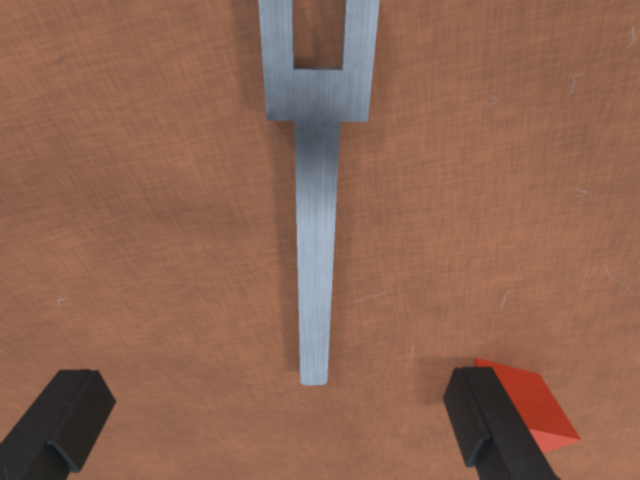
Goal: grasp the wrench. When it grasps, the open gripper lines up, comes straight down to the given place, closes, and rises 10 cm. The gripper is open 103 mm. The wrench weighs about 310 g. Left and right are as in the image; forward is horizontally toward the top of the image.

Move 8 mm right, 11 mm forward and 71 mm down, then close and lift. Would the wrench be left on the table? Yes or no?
No

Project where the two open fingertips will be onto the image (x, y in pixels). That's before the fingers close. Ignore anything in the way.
[196, 230] and [417, 230]

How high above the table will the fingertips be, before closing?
5 mm

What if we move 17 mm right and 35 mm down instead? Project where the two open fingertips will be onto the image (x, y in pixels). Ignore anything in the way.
[200, 301] and [461, 301]

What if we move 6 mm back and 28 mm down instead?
[151, 326] and [420, 325]

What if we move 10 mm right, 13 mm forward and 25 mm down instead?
[162, 296] and [459, 295]

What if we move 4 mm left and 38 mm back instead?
[134, 446] and [416, 443]
